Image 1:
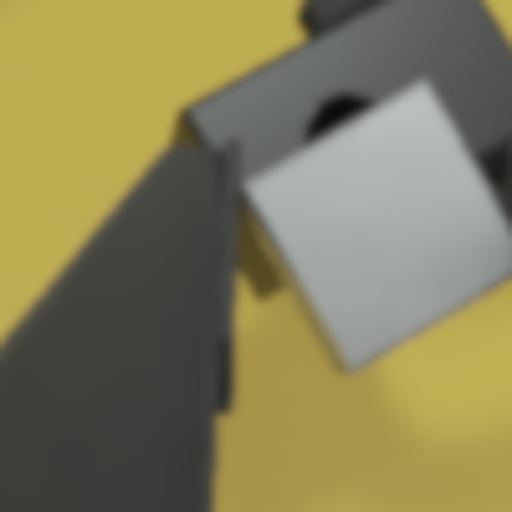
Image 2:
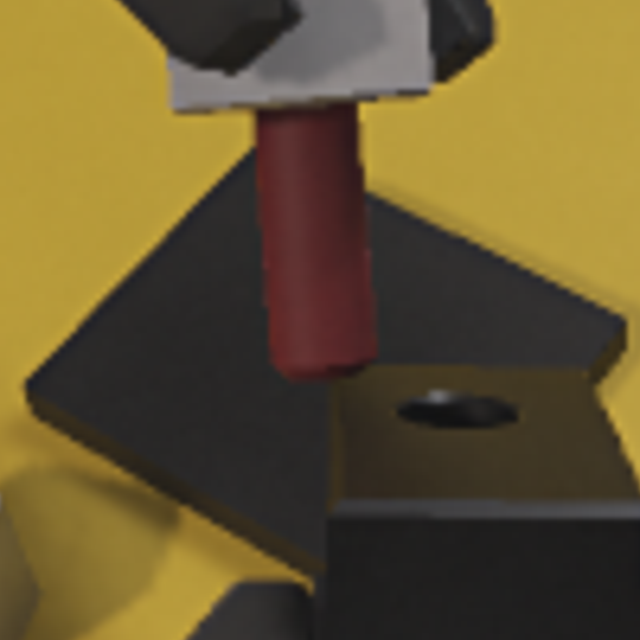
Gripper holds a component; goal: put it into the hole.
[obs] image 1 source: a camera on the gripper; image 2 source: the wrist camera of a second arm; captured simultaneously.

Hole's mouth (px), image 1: (348, 136)
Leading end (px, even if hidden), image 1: (346, 242)
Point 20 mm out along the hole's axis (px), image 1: (387, 81)
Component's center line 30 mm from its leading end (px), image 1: (387, 226)
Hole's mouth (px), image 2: (457, 411)
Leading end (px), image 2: (325, 375)
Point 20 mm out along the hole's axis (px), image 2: (465, 116)
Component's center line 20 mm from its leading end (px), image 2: (303, 90)
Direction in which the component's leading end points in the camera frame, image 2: [0.08, 0.98, 0.19]
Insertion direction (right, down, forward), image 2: [-0.01, 0.95, 0.31]
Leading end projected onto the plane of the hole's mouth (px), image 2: (325, 386)
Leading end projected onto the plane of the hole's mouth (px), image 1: (344, 243)

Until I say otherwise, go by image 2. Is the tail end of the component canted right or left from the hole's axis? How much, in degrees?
Left, 5.2°

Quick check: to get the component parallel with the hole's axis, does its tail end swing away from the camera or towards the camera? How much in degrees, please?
Towards, 7.0°

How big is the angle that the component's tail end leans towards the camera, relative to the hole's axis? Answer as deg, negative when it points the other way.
-7.0

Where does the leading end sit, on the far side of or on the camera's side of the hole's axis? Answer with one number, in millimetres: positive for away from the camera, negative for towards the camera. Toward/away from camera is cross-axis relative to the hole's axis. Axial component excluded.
5.6

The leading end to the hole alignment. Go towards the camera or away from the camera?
Towards
